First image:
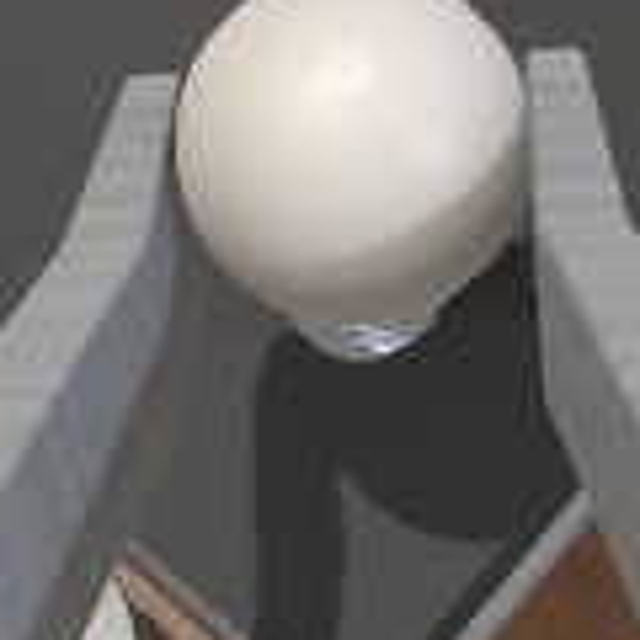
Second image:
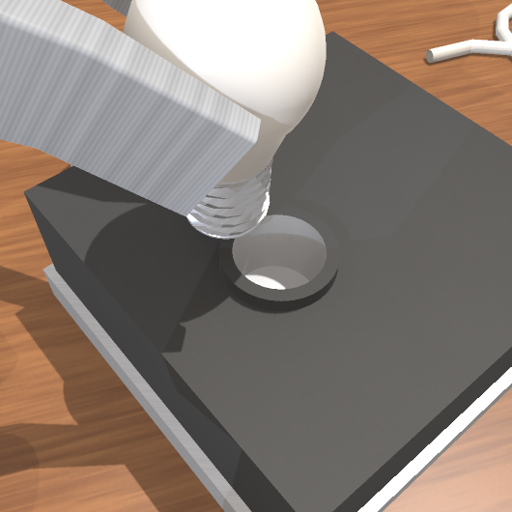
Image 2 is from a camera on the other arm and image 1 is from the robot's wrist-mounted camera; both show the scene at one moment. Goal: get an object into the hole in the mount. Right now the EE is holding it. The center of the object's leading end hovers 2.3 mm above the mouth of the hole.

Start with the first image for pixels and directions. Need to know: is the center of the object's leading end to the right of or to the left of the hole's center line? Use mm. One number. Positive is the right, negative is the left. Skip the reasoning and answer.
-9.2
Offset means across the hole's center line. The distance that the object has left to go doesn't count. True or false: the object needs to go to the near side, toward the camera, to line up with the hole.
False
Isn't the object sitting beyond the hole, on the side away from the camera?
No
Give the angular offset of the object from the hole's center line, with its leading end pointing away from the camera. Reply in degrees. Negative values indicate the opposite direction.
-0.8
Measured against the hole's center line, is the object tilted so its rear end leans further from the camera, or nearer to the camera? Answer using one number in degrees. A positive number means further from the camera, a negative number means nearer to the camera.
0.8
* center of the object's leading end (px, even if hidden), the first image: (362, 282)
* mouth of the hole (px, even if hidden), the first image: (435, 179)
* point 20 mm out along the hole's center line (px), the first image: (426, 106)
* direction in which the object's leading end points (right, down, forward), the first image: [-0.08, 0.32, 0.94]
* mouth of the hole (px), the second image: (279, 250)
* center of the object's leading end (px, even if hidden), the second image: (226, 206)
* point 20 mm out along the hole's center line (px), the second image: (285, 175)
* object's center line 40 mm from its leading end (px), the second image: (224, 28)
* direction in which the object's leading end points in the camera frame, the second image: [-0.02, 0.53, 0.85]
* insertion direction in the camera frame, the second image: [0.00, 0.58, 0.82]
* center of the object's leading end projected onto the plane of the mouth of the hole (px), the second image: (226, 214)
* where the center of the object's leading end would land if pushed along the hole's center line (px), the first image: (364, 288)
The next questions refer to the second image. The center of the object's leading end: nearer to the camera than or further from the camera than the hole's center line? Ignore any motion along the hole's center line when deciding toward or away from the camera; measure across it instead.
further
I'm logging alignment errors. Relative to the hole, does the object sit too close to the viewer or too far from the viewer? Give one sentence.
It sits too far from the viewer.
